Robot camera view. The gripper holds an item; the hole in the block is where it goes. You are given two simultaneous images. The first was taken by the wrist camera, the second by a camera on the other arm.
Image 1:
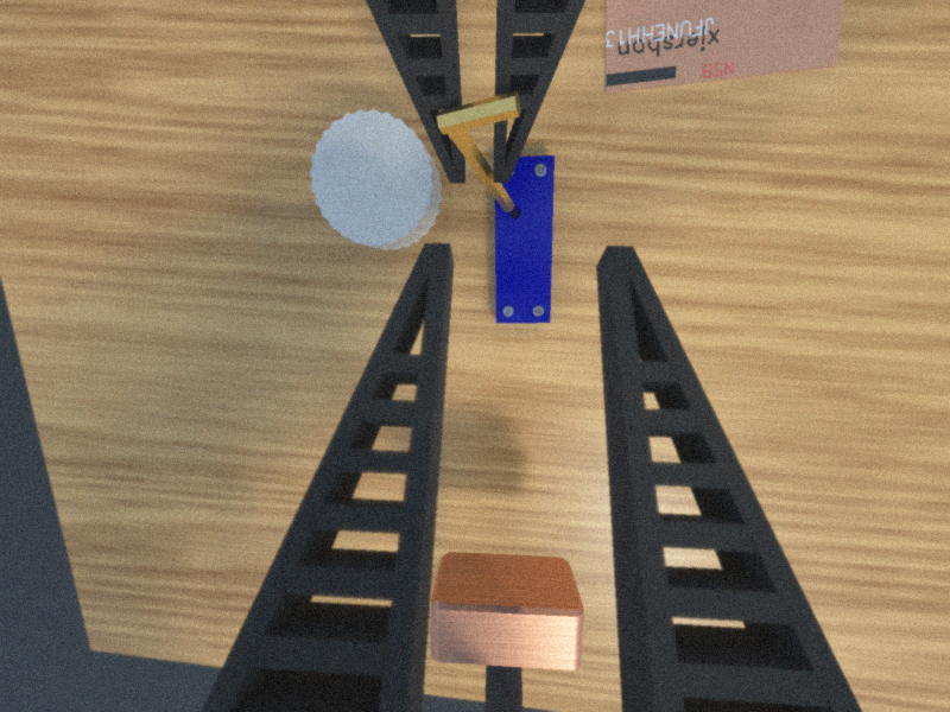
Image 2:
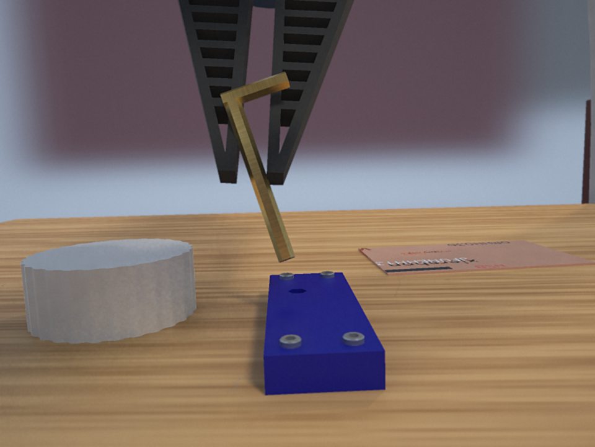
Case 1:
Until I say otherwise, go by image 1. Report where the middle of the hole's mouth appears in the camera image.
(515, 212)
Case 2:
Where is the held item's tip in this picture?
(508, 206)
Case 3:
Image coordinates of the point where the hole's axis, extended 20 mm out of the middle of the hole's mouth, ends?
(516, 201)
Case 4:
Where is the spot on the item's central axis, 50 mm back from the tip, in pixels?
(451, 122)
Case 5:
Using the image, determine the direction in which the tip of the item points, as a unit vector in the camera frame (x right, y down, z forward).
[0.36, 0.02, 0.93]
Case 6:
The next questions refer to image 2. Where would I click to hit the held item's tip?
(287, 260)
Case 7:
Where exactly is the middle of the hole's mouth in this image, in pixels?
(297, 291)
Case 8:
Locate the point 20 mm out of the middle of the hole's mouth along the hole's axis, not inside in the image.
(295, 222)
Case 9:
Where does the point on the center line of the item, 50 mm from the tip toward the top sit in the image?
(231, 100)
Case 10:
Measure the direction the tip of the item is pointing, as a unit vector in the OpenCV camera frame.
[0.33, 0.94, -0.08]
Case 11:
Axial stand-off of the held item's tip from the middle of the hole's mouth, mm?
9.1 mm
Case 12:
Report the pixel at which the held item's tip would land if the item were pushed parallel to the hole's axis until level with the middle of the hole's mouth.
(288, 290)
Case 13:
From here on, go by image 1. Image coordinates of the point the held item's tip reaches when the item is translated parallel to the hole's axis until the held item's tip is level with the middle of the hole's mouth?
(508, 211)
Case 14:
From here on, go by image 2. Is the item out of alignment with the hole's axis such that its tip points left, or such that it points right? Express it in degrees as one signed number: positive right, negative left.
17
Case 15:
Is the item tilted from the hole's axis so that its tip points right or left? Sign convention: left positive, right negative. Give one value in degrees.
-17
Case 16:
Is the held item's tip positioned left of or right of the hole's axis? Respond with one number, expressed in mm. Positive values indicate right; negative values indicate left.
-2.6
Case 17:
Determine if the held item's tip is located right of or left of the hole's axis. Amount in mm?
left, 2.6 mm
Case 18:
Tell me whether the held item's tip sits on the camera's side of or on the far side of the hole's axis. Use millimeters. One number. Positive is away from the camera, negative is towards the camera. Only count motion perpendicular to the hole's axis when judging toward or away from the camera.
0.5
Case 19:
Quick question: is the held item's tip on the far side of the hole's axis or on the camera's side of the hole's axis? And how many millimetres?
far side, 0.5 mm
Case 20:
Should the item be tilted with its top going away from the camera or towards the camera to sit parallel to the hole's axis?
towards
